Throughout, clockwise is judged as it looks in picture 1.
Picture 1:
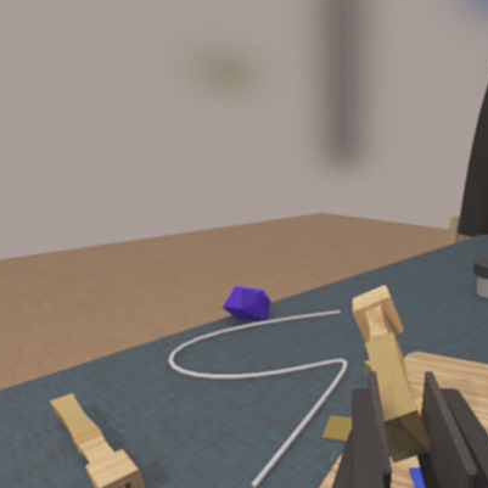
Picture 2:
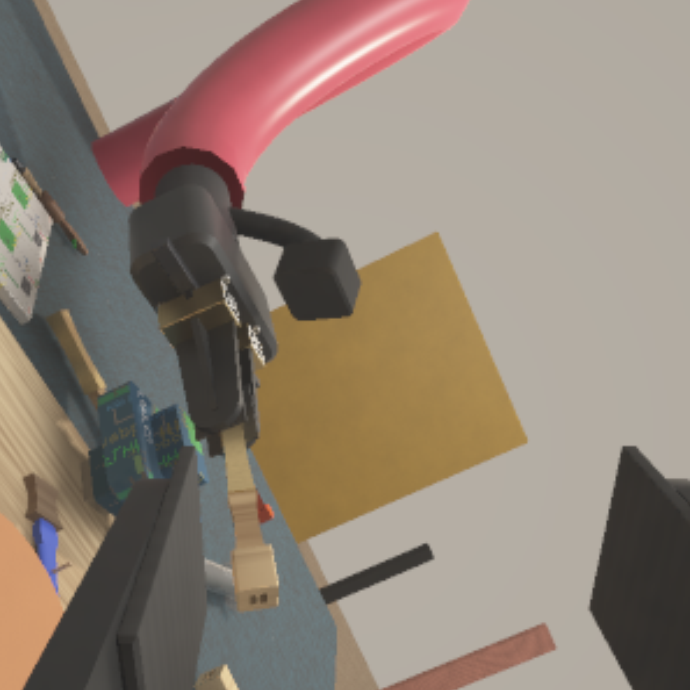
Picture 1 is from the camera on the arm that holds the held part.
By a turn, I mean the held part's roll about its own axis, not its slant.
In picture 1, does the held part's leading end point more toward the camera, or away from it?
away
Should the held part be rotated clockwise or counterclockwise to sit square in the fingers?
clockwise
